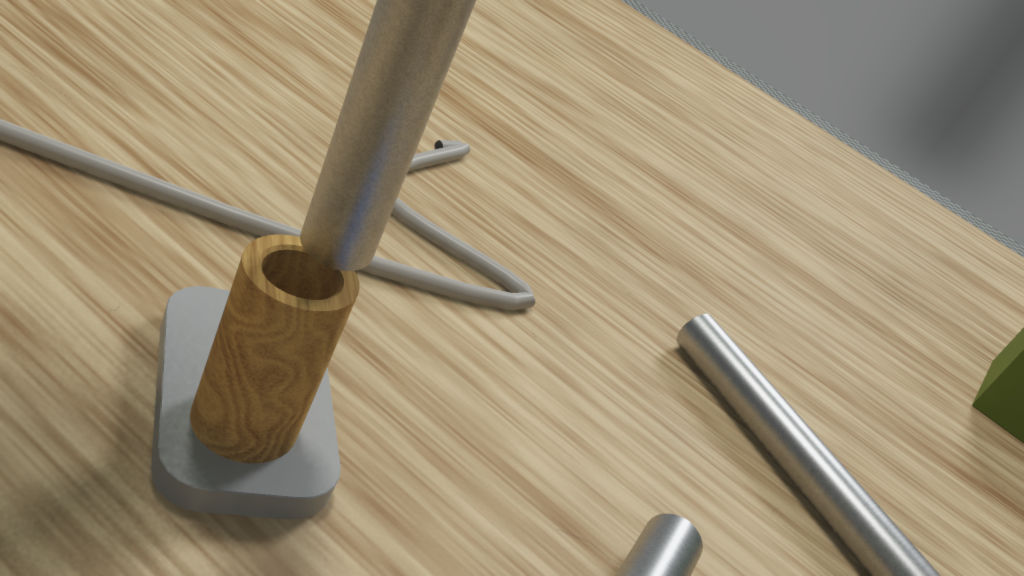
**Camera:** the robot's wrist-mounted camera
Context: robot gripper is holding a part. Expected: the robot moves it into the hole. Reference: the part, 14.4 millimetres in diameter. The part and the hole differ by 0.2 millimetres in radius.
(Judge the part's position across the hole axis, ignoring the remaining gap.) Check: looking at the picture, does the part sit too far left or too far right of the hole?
Too far right
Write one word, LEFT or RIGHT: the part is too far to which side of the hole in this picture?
RIGHT
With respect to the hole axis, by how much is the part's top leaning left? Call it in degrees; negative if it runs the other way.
+1.3
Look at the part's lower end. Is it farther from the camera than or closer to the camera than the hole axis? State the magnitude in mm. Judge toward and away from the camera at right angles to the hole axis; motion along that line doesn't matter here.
5.7 mm farther
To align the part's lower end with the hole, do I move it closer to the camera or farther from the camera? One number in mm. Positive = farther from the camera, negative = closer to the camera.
-5.7
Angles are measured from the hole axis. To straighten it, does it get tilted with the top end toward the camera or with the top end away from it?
Top away
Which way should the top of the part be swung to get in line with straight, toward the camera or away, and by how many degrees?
Away from the camera, 7.0°
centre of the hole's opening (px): [302, 271]
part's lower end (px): [337, 244]
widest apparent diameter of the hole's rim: 81 px
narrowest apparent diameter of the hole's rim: 45 px
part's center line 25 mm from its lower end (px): [375, 140]
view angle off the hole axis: 55.1°
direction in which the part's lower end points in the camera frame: [-0.38, 0.69, 0.61]
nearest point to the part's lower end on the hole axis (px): [309, 251]
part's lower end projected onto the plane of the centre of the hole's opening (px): [329, 263]
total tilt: 7.2°
